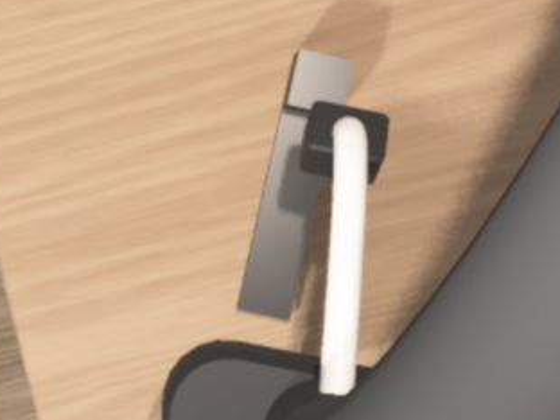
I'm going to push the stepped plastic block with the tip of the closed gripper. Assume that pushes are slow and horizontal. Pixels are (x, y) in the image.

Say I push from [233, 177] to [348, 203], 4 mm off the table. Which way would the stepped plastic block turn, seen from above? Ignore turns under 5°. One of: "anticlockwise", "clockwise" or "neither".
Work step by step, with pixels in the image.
In the image, it goes mostly right.
The center of mass is at [300, 150].
The push's line passes below the center of mass.
Pushing right, below the center of mass, turns it counterclockwise.
Answer: anticlockwise
